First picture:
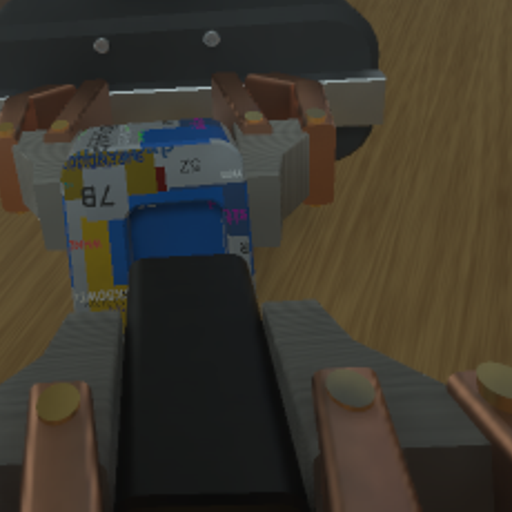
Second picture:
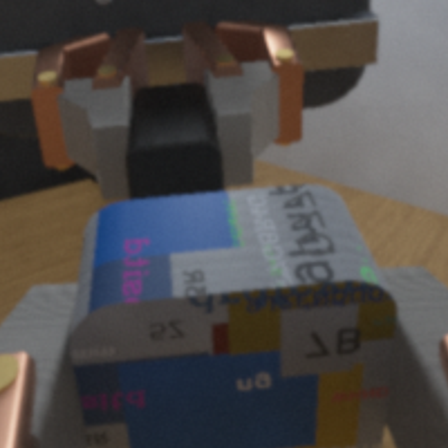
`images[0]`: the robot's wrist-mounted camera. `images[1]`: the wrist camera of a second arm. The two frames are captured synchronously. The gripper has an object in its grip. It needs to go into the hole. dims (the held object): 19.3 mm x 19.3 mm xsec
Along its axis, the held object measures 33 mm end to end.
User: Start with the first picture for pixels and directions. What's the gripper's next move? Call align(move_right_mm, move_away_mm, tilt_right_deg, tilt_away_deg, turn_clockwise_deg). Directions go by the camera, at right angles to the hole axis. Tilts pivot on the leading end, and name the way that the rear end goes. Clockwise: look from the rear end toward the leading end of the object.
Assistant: align(-1.1, 4.2, 1, -10, -1)

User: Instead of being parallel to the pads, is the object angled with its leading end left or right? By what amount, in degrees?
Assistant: right, 1°

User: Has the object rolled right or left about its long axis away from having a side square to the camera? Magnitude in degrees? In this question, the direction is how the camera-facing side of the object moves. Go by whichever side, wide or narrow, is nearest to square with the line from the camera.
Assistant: right, 1°

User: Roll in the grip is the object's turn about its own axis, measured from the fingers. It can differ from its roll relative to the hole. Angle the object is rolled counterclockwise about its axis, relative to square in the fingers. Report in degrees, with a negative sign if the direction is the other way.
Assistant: 0
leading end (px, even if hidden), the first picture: [190, 303]
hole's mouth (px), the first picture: [179, 253]
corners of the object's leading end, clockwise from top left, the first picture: [131, 258], [243, 253], [248, 345], [140, 350]
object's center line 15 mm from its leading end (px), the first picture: [199, 395]
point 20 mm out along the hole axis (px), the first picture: [185, 320]
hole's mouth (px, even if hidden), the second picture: [194, 309]
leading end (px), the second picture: [176, 189]
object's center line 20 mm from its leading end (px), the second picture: [173, 141]
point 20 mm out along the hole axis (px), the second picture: [183, 212]
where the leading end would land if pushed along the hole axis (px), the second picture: [186, 291]
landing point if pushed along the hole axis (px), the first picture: [182, 233]

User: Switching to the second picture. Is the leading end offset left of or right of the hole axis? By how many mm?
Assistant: left, 1 mm

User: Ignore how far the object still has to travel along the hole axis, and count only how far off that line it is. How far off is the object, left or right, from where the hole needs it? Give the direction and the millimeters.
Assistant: 1 mm left
